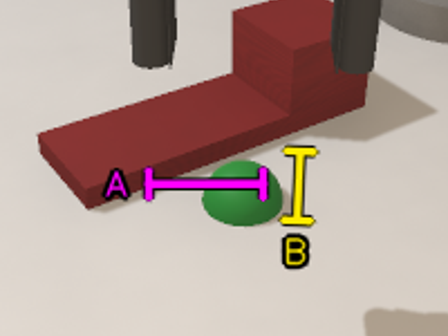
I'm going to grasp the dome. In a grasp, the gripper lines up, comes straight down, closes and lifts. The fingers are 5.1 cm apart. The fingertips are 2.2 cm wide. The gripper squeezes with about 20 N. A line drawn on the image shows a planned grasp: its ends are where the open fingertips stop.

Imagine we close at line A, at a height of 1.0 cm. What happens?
A finger hits the dome on the way in.
